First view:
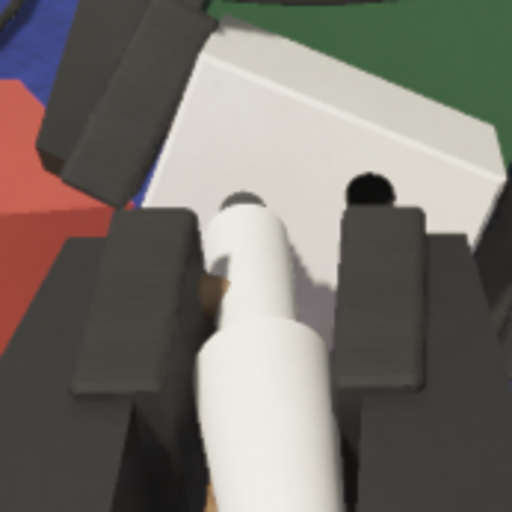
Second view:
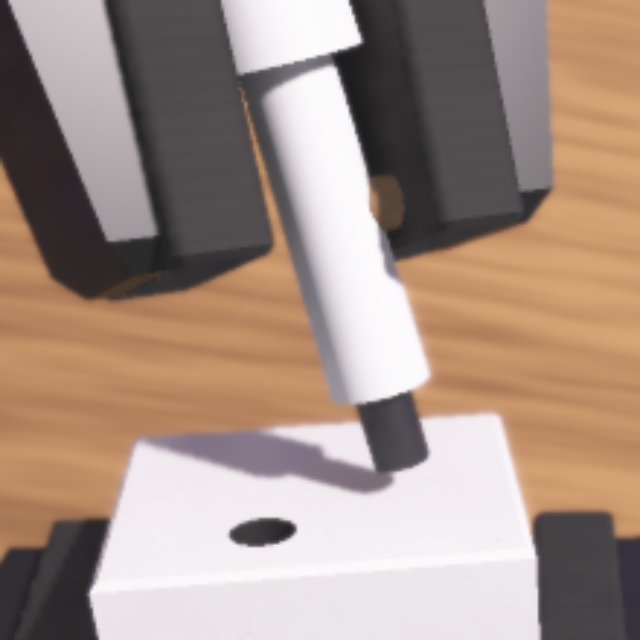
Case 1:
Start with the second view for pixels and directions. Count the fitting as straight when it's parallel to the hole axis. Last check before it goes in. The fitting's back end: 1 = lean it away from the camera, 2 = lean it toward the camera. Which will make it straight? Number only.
2

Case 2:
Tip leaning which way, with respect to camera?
Toward the camera.

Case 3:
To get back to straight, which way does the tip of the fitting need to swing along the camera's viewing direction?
Away from the camera

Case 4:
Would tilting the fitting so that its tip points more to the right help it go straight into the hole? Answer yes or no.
no

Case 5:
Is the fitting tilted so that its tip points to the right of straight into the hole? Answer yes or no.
yes

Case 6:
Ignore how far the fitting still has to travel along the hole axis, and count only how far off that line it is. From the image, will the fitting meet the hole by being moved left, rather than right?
Yes

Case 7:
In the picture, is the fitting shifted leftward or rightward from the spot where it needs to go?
It's shifted rightward.

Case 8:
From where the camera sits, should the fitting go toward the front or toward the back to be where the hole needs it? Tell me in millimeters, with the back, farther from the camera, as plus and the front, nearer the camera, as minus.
-4 mm

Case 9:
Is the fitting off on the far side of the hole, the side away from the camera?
Yes
